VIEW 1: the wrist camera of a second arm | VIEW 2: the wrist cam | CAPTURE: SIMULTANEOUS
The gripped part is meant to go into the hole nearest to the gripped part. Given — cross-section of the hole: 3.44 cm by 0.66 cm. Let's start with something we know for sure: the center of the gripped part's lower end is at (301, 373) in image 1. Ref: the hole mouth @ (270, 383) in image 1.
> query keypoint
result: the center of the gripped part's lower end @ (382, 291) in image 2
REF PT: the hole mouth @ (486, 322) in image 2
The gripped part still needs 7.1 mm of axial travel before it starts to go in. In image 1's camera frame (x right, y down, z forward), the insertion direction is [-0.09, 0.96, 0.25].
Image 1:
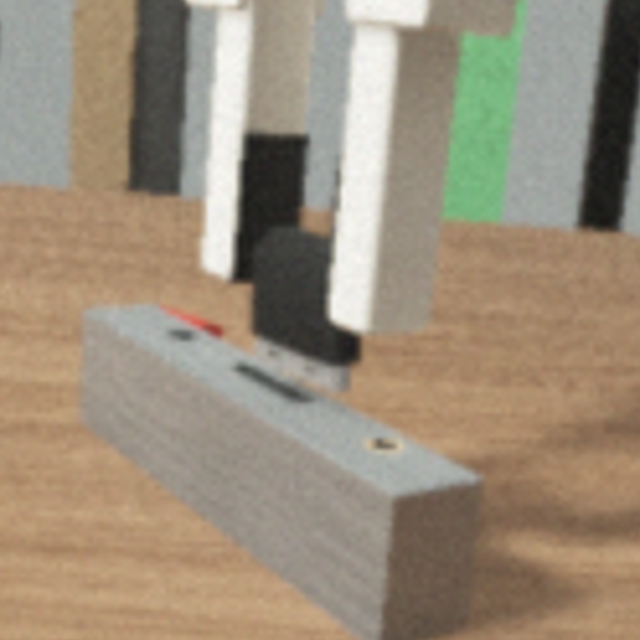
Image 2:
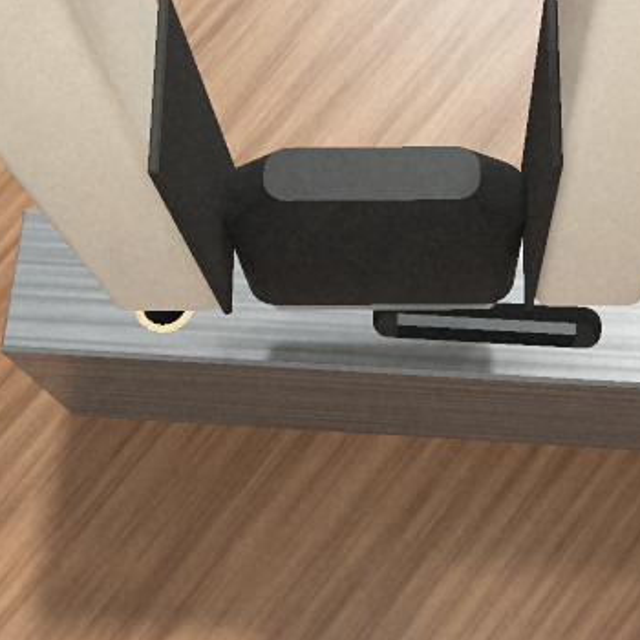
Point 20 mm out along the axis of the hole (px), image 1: (276, 306)
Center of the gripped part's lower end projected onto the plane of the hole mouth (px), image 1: (299, 401)

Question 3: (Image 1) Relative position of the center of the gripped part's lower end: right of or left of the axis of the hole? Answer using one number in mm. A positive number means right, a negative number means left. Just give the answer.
7

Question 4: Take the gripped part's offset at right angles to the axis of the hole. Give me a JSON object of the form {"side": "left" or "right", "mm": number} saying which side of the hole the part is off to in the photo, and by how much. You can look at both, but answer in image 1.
{"side": "right", "mm": 7}
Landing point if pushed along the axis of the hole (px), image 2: (385, 309)

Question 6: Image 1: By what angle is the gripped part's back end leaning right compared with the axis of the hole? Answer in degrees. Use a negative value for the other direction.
-1
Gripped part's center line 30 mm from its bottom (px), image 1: (309, 251)
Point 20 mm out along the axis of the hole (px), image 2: (493, 267)

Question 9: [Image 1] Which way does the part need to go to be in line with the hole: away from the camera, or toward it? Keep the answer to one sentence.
It needs to go away from the camera.

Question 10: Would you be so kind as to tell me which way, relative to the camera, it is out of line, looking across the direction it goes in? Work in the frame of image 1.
Toward the camera

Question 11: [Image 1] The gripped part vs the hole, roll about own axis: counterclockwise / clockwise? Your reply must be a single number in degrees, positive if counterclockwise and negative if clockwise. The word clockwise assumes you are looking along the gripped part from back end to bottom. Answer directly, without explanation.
4

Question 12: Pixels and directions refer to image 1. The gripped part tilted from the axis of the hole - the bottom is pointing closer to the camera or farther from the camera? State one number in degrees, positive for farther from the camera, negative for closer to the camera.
0
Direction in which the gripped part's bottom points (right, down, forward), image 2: [0.02, 0.25, 0.97]
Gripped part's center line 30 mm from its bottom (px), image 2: (373, 190)
